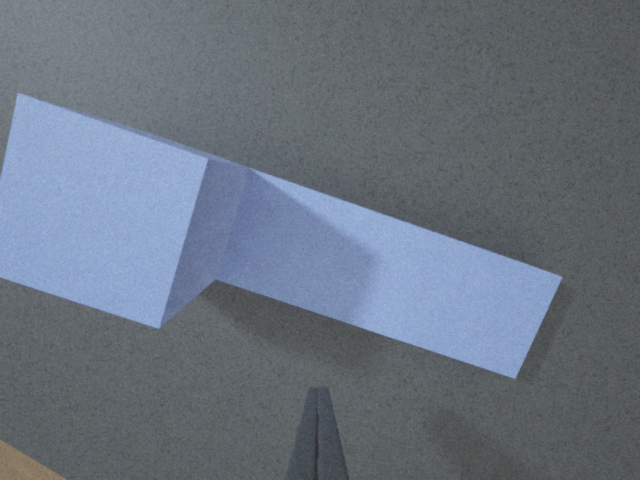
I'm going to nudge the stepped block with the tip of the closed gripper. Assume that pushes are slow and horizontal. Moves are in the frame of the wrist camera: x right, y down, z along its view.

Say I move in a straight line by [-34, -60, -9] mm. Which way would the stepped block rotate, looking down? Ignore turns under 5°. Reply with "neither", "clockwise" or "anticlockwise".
neither

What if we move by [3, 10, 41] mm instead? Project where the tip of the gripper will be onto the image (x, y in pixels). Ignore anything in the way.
[327, 378]
